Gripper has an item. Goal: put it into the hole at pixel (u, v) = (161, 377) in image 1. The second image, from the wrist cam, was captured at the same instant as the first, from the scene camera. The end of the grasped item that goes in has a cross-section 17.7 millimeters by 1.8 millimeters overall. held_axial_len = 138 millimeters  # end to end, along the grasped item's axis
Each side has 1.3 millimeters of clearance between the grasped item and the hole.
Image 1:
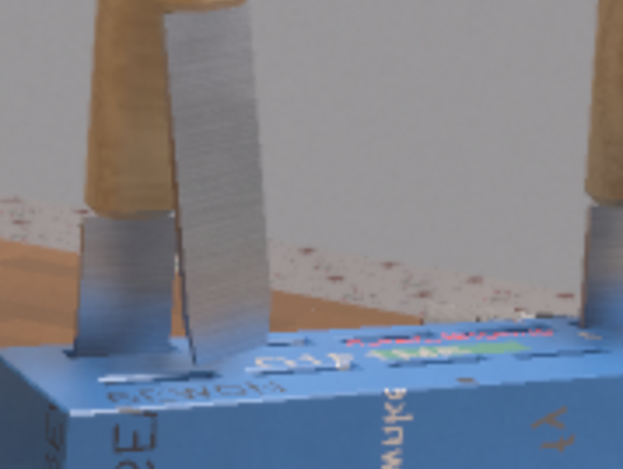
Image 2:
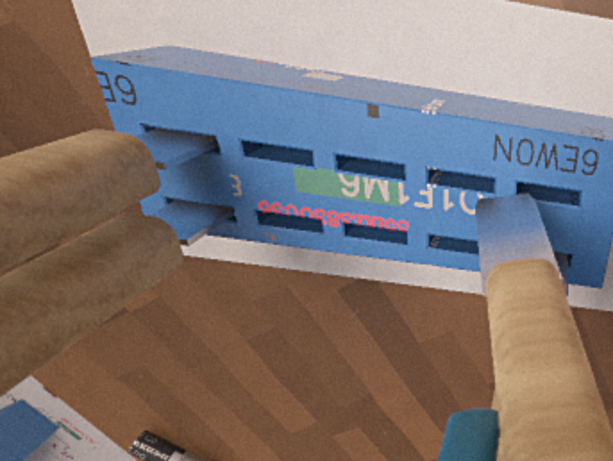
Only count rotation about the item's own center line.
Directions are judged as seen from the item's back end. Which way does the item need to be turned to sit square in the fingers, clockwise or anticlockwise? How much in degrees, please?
4° clockwise
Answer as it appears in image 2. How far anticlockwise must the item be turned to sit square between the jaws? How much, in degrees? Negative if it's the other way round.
-4
